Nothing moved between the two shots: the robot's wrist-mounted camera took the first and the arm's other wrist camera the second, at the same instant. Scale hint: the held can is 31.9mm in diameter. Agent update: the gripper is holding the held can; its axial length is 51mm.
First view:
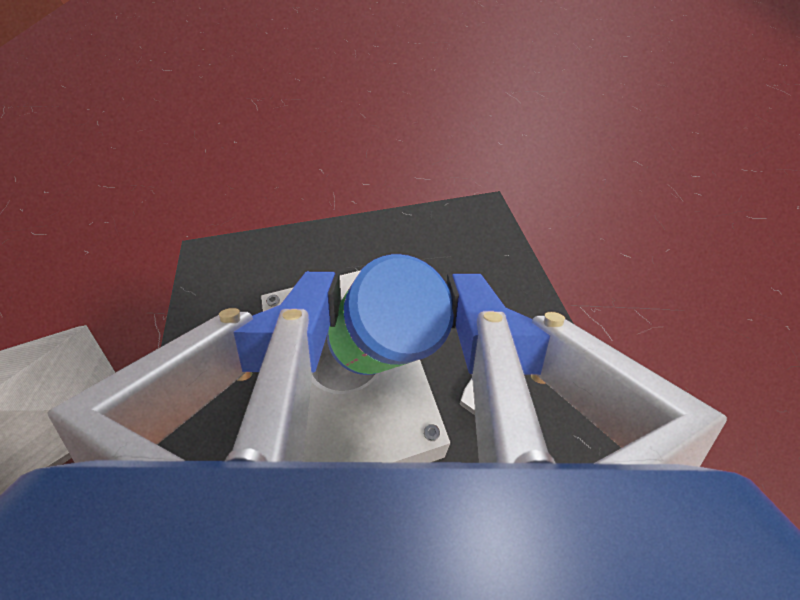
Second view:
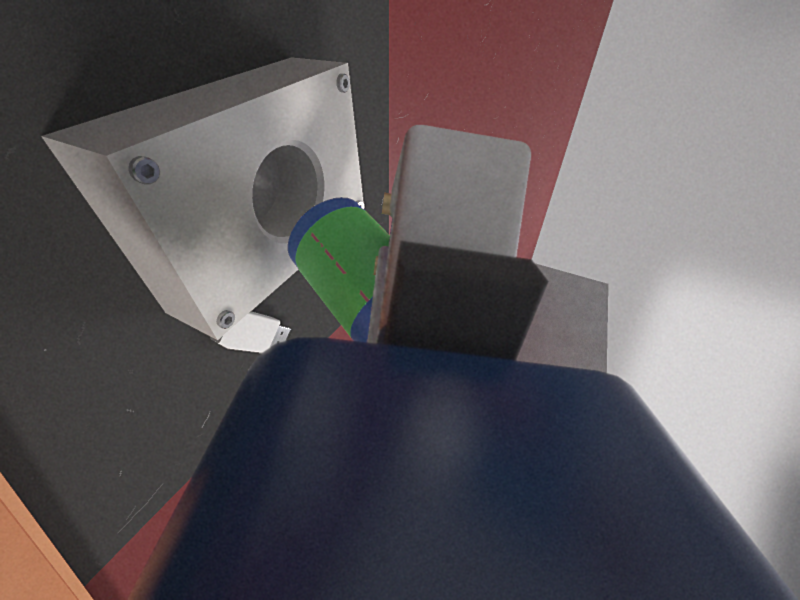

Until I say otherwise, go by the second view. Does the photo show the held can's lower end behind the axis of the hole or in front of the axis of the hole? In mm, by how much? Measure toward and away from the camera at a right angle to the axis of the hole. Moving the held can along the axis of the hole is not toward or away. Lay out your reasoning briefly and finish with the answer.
The second view: leading end at [324, 231], hole at [292, 194]
The first view: leading end at [365, 335], hole at [344, 352]
Let g be the gap along the axis, d the offset away from the second view's camera, and s the offset downward in the second view
s ≈ 9.5 mm
In the second view it looks 13.7 mm out along the axis: 0.75 g + 0.66 d - 0.03 s = 13.7
In the first view it looks 10.0 mm across the axis (right is positive): 0.69 d + 0.72 s = 10.0
Solving: g = 14.6 mm, d = 4.6 mm
Answer: Behind, 4.6 mm
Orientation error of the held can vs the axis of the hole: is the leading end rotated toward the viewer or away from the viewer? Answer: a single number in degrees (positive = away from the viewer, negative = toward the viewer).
9
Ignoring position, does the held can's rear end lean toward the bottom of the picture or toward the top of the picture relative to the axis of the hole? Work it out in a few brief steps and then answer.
Leading end at [324, 231]
20 mm back along its center line: [355, 266]
If it were straight, that would be at [370, 245]
The difference has a component of 24.2 px toward the bottom of the picture
At about 2.88 px/mm, that's 24.2 / 2.88 = 8.4 mm
Its rear end leans asin(8.4 / 20) = 25° that way, so its leading end points toward the top of the picture
Answer: Down
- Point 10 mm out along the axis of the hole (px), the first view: [341, 342]
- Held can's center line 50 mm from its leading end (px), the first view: [405, 304]
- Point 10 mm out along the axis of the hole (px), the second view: [313, 200]
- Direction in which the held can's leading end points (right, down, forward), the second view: [-0.61, -0.68, 0.39]
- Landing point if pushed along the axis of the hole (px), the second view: [294, 221]
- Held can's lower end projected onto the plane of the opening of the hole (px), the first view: [368, 351]
